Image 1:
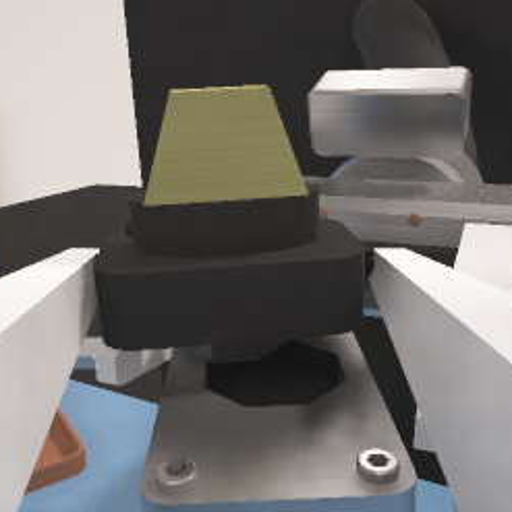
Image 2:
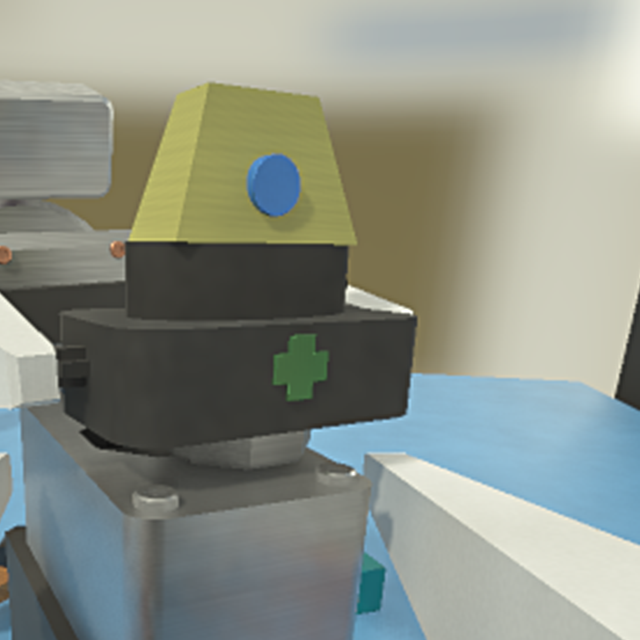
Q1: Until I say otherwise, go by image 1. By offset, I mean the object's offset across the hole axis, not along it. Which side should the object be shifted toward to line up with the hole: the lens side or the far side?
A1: the lens side

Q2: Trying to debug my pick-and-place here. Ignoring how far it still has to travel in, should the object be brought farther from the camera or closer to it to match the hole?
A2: Closer

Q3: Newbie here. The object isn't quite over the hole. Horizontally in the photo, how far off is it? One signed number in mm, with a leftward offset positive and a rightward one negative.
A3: +8 mm

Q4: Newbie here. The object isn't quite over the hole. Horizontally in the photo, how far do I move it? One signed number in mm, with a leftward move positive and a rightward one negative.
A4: -8 mm

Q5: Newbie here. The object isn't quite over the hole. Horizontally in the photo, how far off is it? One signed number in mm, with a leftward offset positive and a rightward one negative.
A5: +8 mm
